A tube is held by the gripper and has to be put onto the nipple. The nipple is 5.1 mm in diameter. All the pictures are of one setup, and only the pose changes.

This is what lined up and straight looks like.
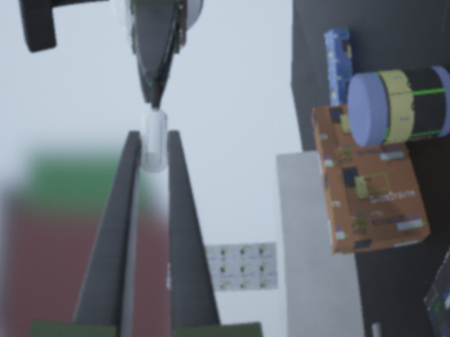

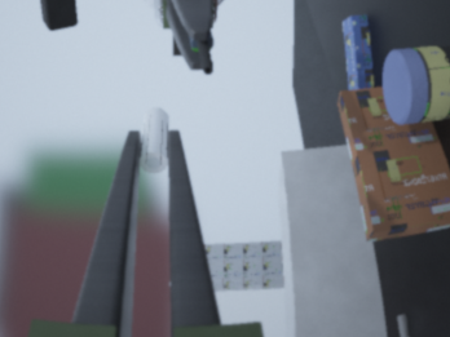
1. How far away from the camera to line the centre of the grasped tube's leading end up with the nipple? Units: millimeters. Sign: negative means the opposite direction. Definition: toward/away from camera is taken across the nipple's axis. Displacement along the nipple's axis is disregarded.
-19.5
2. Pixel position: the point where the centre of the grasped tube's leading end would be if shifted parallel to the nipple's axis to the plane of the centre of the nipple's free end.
(156, 116)

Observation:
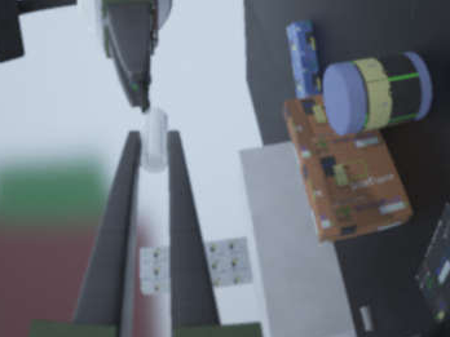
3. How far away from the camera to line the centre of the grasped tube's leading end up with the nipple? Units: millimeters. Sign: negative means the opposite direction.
-2.0
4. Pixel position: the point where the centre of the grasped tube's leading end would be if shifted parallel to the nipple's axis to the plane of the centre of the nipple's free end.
(154, 113)

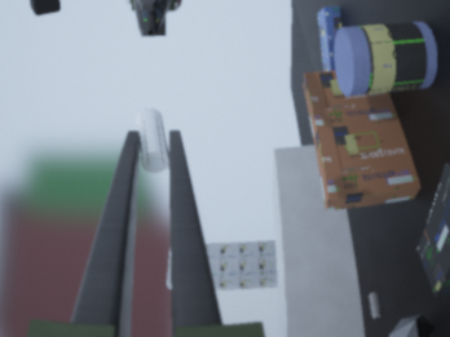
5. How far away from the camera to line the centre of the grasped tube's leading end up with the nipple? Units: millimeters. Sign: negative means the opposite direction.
-21.3
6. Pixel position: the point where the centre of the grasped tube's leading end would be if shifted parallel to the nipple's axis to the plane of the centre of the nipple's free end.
(152, 72)

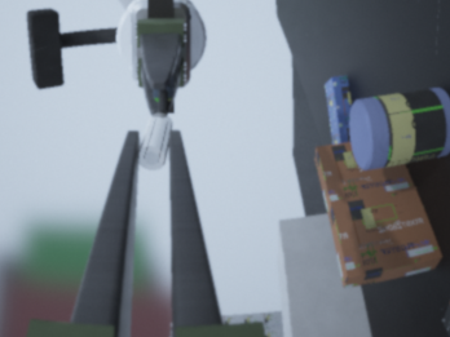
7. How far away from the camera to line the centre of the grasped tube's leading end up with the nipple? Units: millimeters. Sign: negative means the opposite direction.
0.7
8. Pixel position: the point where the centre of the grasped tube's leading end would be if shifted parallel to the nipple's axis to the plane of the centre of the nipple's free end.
(161, 112)

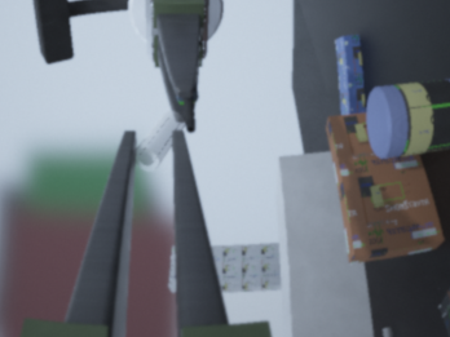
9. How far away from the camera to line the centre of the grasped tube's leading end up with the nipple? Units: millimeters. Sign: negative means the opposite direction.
6.1
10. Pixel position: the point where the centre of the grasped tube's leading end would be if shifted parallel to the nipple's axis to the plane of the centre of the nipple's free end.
(173, 118)

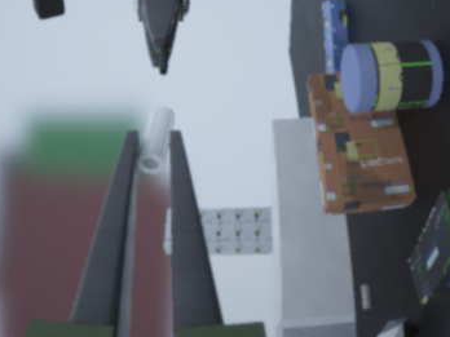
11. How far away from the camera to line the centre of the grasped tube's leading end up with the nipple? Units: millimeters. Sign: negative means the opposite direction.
-1.3
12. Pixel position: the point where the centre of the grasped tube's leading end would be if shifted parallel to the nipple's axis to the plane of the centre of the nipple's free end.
(163, 74)

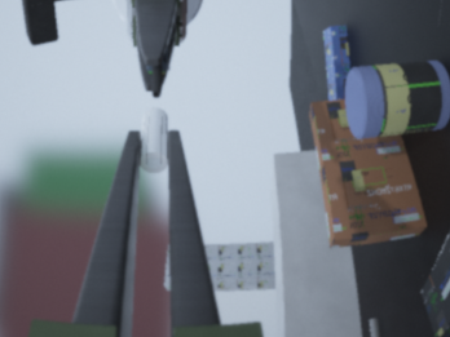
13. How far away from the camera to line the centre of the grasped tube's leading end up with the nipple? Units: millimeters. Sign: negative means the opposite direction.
-2.8
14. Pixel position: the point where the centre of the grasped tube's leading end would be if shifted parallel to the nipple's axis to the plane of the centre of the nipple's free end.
(156, 100)
